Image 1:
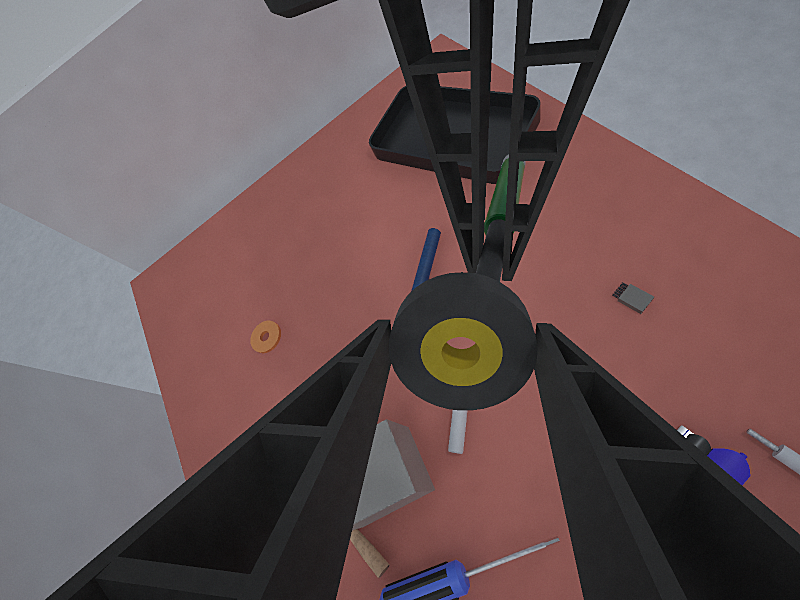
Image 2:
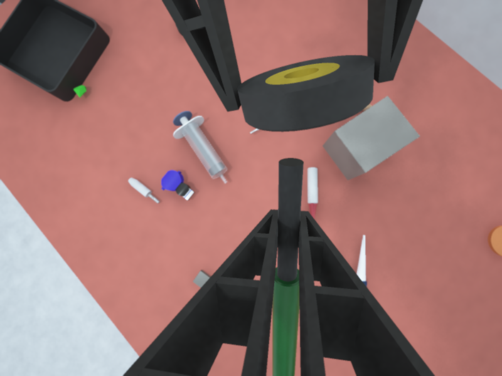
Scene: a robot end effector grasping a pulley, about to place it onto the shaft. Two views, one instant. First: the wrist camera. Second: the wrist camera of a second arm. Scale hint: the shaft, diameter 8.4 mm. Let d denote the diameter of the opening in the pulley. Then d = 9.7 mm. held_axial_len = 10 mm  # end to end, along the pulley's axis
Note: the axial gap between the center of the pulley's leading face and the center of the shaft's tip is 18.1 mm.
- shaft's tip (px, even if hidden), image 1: [482, 300]
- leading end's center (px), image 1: [461, 334]
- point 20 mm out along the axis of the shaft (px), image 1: [472, 342]
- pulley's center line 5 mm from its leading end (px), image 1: [460, 343]
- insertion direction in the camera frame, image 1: [0.29, -0.57, 0.77]
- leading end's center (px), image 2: [304, 106]
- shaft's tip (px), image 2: [291, 161]
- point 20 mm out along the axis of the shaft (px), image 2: [293, 100]
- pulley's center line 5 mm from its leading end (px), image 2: [302, 89]
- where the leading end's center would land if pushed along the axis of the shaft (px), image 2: [301, 162]
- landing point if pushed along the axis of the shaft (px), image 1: [471, 296]

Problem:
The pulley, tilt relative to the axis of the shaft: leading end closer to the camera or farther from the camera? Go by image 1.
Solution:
farther

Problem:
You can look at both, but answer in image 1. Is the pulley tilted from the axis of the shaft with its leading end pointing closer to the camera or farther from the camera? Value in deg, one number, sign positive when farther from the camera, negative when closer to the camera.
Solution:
11.1

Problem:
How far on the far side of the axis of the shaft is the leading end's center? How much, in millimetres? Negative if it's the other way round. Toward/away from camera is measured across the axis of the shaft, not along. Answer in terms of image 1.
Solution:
0
